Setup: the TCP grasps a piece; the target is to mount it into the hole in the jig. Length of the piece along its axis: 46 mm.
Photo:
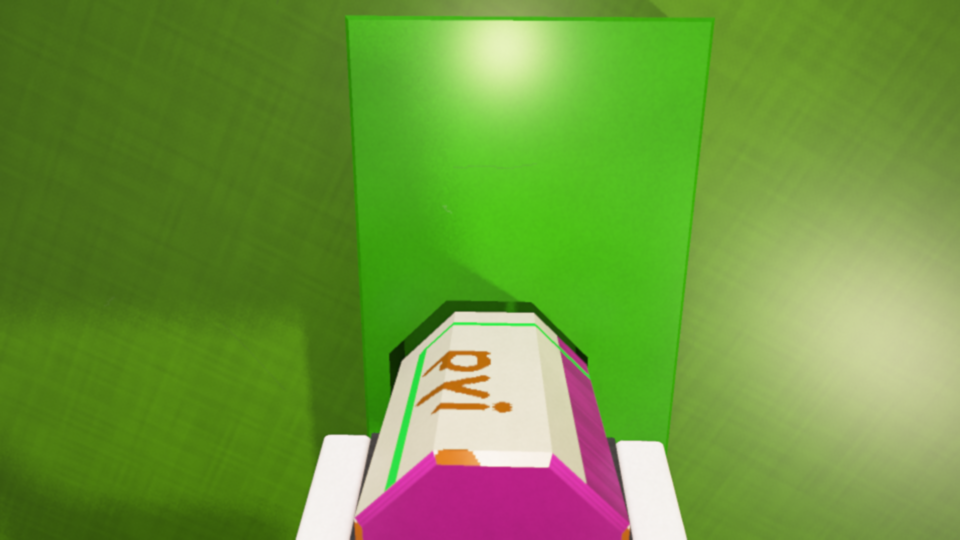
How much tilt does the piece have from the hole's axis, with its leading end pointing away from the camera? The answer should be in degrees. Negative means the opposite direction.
0

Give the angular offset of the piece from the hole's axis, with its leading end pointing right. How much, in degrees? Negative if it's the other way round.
0
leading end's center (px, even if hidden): [493, 393]
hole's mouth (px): [487, 392]
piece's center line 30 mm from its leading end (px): [491, 493]
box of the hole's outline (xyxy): [389, 300, 587, 476]
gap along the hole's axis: 0.3 mm
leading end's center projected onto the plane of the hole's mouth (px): [493, 392]
